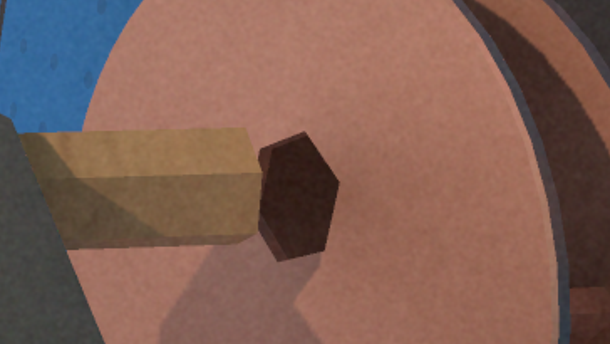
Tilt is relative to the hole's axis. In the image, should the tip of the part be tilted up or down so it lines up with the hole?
down
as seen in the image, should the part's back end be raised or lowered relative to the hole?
it should be raised.
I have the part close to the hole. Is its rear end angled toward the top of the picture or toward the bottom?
Bottom
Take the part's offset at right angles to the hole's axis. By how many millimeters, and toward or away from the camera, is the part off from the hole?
1.0 mm toward the camera.
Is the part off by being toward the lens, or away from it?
Toward the lens, 1.0 mm.
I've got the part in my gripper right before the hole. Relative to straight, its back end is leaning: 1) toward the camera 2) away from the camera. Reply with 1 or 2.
2
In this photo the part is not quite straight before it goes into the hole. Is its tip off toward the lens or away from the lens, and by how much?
Toward the lens, 19°
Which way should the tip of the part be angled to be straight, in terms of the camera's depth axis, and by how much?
Away from the camera, 19°
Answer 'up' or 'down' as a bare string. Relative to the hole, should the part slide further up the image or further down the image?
down
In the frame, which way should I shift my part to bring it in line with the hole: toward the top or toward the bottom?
bottom
